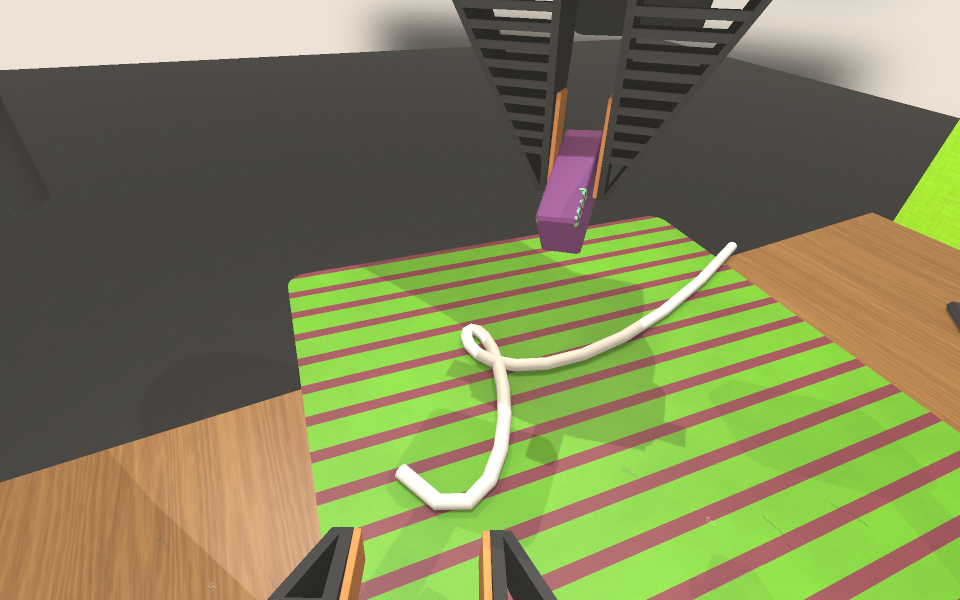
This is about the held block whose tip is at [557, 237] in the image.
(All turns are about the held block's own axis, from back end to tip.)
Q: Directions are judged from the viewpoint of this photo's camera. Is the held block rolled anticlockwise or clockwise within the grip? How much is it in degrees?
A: anticlockwise, 6.2 deg

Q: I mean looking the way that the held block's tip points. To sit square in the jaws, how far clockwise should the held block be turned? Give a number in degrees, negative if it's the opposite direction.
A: -6.2

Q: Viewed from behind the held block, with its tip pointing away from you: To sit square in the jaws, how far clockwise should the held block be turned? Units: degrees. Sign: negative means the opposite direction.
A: -6.2
